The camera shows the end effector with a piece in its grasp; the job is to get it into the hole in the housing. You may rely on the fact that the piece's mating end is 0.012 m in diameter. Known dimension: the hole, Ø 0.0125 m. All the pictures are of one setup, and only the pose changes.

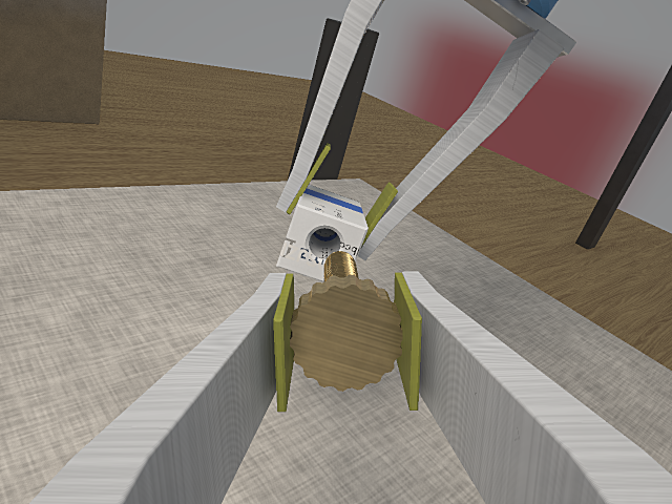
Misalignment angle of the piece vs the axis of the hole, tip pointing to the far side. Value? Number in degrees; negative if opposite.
0
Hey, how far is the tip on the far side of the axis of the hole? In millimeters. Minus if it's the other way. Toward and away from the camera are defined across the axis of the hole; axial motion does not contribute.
+5.6

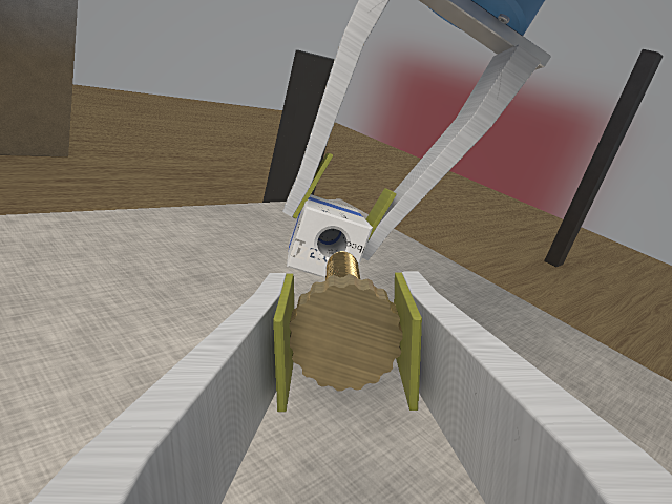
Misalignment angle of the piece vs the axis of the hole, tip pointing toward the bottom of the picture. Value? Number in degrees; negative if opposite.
-3
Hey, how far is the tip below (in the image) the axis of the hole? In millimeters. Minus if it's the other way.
+4.0

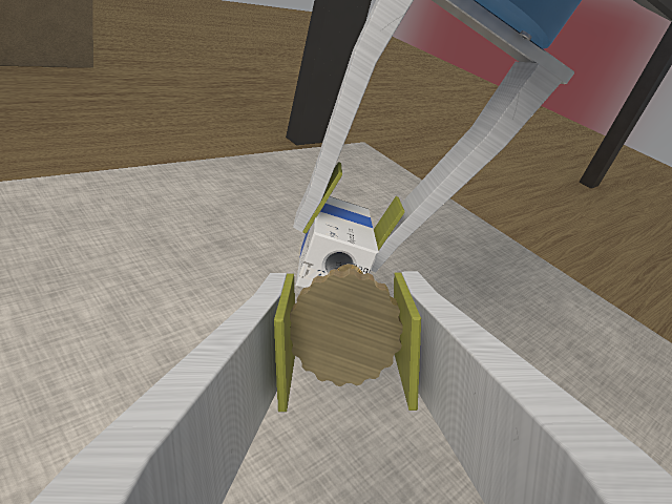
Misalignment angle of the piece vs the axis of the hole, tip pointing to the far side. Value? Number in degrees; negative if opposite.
+14
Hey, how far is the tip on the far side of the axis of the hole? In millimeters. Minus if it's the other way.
-7.0

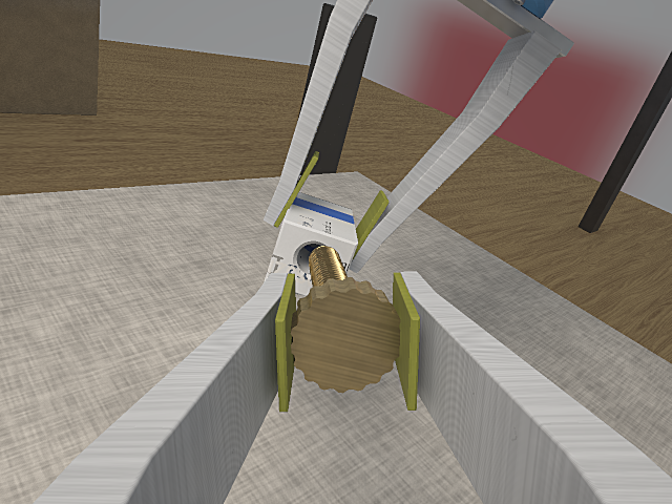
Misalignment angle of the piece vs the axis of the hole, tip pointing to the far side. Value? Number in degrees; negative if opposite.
-1
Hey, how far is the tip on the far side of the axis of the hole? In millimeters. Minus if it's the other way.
-1.0

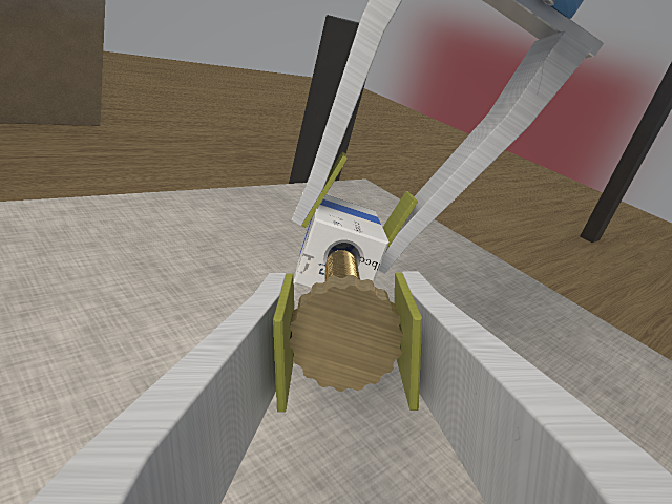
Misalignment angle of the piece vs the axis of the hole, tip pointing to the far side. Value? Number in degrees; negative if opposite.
0
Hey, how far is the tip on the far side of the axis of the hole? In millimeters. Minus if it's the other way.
+1.6

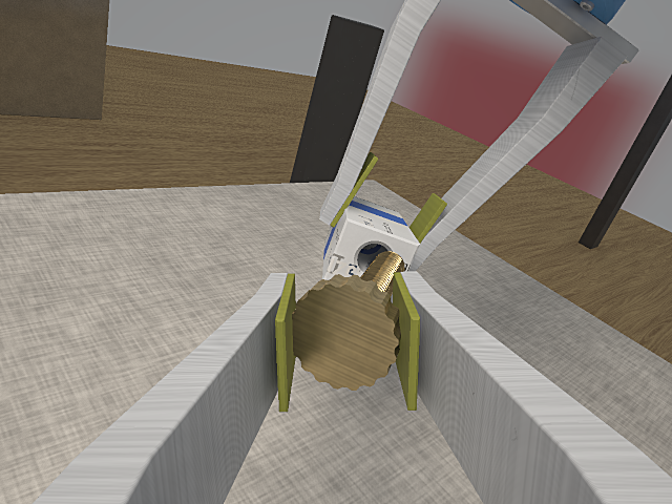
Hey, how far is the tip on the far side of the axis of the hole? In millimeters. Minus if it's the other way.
+3.2

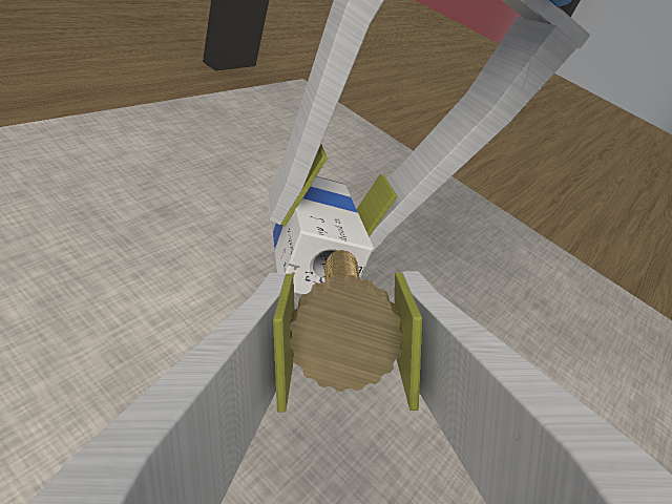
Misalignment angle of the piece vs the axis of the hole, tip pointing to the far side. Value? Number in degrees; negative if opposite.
+17
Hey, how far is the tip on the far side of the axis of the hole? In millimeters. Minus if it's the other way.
-0.5

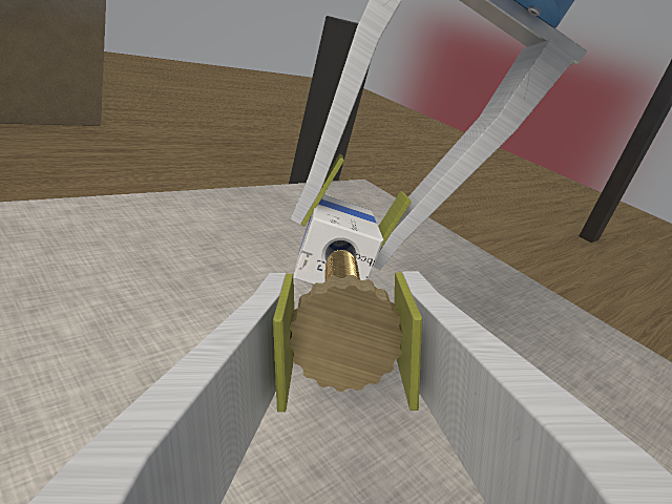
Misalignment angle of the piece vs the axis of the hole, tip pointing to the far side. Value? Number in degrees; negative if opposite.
0
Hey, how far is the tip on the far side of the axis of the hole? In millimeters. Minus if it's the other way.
0.0
